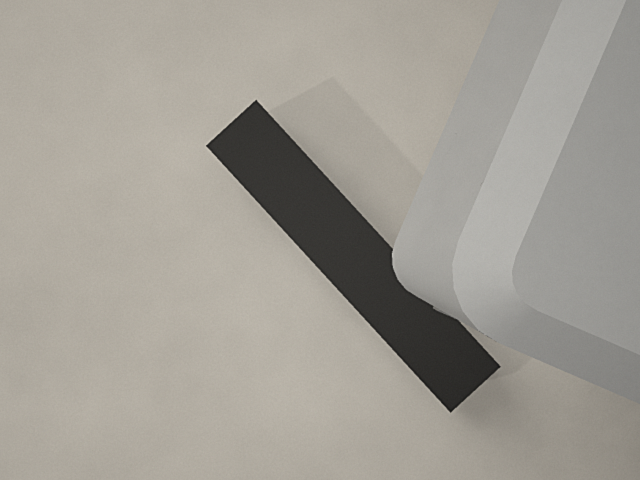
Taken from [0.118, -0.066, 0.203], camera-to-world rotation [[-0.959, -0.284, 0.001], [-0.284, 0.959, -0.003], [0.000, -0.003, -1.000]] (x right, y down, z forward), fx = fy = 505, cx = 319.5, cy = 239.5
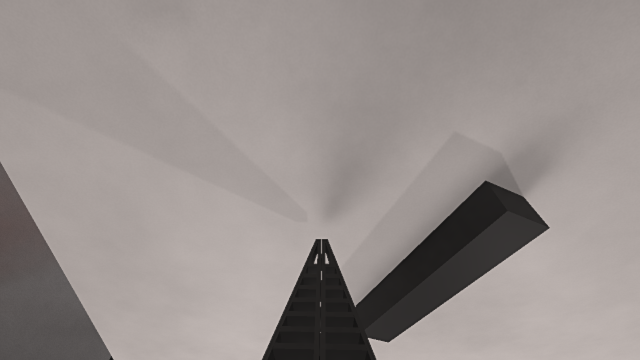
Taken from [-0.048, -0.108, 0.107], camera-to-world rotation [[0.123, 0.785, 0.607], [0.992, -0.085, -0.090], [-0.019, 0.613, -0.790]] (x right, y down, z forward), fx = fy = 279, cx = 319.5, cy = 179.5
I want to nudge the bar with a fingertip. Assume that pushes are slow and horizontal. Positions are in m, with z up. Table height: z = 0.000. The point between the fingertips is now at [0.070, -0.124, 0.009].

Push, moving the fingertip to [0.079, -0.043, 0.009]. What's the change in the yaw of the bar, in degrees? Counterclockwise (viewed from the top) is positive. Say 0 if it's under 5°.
-20
